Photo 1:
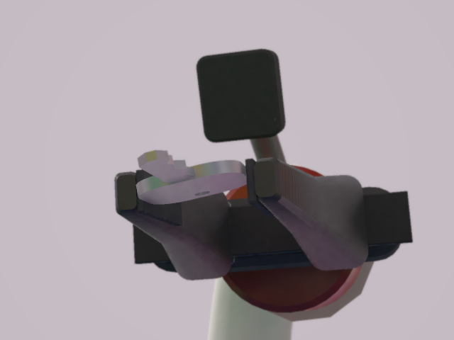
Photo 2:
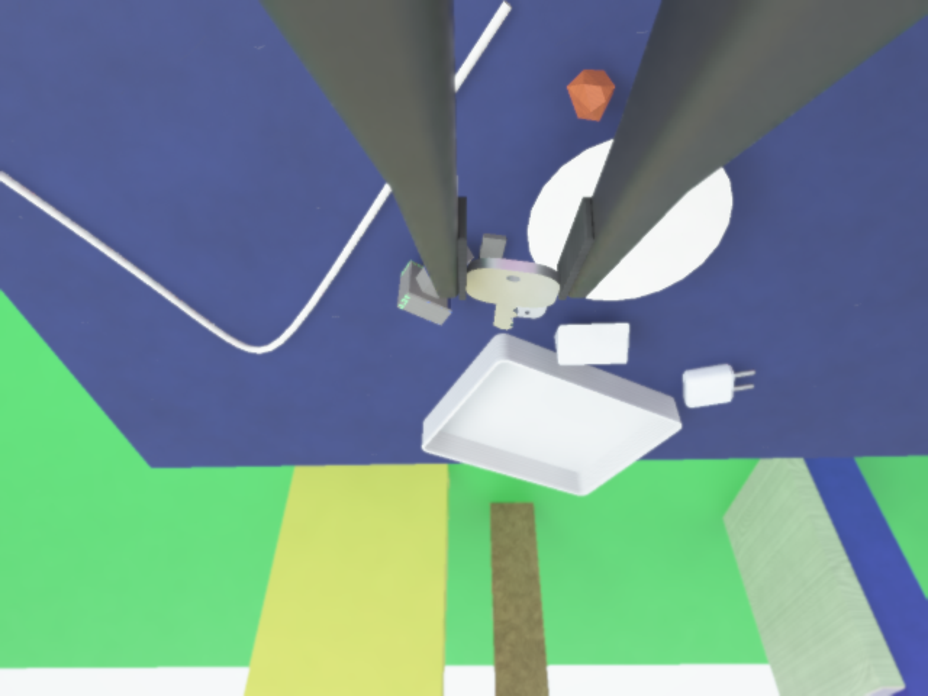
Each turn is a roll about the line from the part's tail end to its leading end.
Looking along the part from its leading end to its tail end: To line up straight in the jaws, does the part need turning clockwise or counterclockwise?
clockwise
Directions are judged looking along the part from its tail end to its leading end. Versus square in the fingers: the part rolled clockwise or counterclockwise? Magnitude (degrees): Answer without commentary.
clockwise, 8 degrees
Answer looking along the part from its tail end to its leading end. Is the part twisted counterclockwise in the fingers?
no
